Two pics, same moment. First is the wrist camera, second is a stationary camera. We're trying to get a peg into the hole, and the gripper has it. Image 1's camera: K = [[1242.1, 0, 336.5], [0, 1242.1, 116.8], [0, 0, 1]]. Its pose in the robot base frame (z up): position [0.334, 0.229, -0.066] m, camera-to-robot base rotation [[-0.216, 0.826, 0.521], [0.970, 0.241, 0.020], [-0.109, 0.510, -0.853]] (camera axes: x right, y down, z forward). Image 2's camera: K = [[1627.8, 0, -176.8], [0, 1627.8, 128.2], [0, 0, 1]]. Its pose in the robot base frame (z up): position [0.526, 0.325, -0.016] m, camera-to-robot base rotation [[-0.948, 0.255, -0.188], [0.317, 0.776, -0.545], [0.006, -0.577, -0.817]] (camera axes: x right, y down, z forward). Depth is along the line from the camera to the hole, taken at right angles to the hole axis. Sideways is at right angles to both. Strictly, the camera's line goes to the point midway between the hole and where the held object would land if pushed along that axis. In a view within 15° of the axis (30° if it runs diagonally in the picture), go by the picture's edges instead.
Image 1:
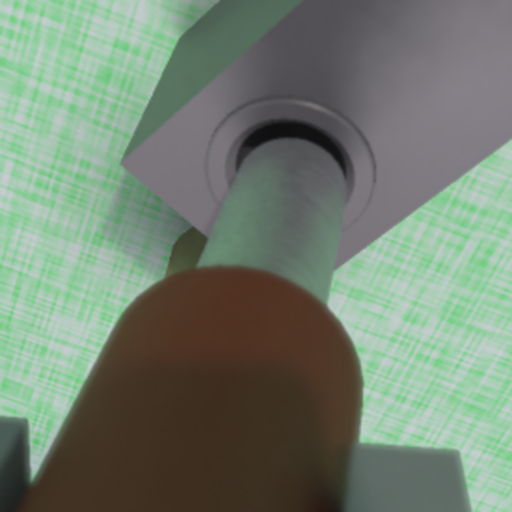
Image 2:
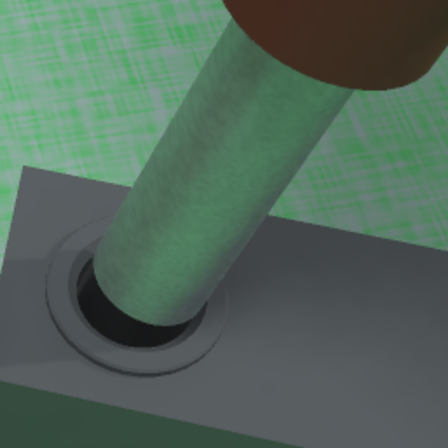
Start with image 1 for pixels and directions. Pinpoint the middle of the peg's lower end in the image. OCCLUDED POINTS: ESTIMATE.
(291, 189)
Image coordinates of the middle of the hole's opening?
(289, 174)
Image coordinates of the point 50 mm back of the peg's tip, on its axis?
(243, 348)
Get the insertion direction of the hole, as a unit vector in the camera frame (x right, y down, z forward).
[0.11, -0.51, 0.85]
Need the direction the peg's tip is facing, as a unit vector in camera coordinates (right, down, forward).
[0.07, -0.31, 0.95]
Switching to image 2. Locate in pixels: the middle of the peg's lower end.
(147, 278)
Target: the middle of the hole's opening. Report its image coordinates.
(137, 290)
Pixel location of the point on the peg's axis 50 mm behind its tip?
(296, 46)
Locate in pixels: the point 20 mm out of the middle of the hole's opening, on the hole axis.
(161, 217)
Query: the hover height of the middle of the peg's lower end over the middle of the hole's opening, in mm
4.4 mm
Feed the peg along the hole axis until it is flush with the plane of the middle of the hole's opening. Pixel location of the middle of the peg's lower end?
(142, 293)
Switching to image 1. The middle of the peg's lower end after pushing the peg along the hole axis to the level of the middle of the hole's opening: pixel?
(295, 173)
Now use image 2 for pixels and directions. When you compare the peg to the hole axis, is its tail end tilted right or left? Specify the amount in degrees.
Right, 9 degrees
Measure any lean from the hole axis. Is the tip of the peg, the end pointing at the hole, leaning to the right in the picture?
No
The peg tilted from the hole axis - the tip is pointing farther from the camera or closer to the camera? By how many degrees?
Closer, 9 degrees
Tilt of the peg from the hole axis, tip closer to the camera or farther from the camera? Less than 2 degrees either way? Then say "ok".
Closer
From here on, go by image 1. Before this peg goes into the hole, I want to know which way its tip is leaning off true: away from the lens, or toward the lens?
Away from the lens
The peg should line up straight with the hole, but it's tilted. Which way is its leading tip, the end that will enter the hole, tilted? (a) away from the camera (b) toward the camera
a
